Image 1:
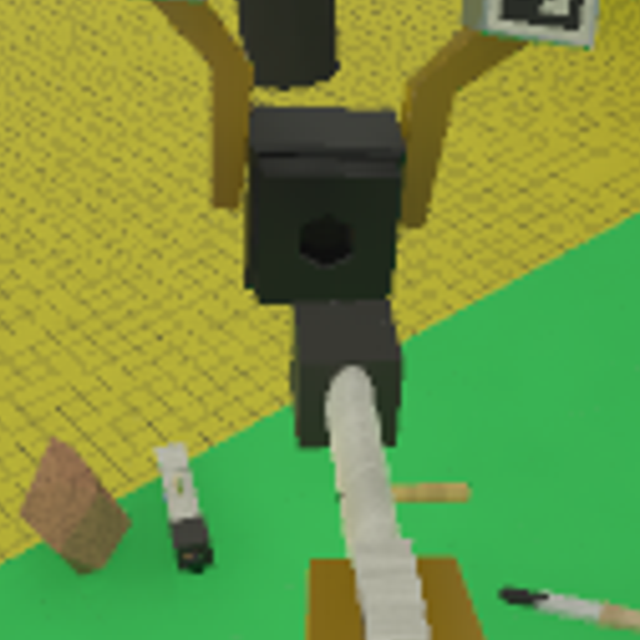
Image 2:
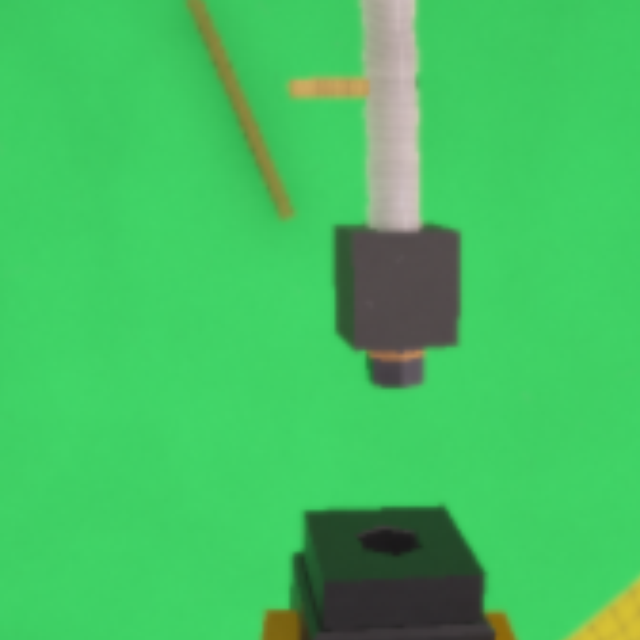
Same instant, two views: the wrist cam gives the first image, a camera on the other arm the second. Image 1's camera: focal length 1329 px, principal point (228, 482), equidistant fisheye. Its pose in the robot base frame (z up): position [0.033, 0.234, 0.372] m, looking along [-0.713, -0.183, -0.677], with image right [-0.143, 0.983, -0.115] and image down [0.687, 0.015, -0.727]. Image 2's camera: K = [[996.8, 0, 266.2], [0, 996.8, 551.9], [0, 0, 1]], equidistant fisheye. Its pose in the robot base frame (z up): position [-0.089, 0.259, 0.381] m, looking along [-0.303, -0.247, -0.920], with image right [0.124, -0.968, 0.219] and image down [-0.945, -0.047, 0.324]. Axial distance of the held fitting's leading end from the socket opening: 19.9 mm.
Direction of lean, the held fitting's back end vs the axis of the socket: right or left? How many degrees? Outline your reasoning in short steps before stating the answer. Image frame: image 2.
Tip at (395, 382)
30 mm back along its center line: (391, 125)
If it were straight, that would be at (402, 125)
The difference has a component of 11.4 px left
At about 9.0 px/mm, that's 11.4 / 9.0 = 1.3 mm
Its back end leans asin(1.3 / 30) = 2° that way, so its tip points right
=> 2° left
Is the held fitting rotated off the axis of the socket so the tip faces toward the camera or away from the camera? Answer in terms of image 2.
toward
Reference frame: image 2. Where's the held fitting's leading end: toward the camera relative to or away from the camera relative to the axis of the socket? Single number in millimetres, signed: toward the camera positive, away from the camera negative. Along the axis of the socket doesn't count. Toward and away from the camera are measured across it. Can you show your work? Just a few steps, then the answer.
Image 2: tip at (395, 382), socket at (389, 540)
Image 1: tip at (335, 320), socket at (326, 242)
Let g be the gap along the axis, d the offset away from image 2's camera, and s the offset to the right in image 2
s ≈ -0.2 mm
In image 2 it looks 18.6 mm out along the axis: 0.91 g + 0.42 d = 18.6
In image 1 it looks 10.1 mm out along the axis: 0.45 g + 0.82 d - 0.35 s = 10.1
Solving: g = 19.8 mm, d = 1.4 mm
=> -1.4
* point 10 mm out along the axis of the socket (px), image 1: (331, 275)
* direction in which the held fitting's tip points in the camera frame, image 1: [-0.03, -0.64, 0.77]
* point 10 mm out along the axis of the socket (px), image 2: (393, 464)
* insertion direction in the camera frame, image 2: [0.00, 0.90, 0.44]
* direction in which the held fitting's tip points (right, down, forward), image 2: [0.04, 0.92, 0.39]
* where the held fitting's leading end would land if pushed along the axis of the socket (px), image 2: (388, 535)
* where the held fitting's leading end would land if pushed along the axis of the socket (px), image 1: (325, 250)
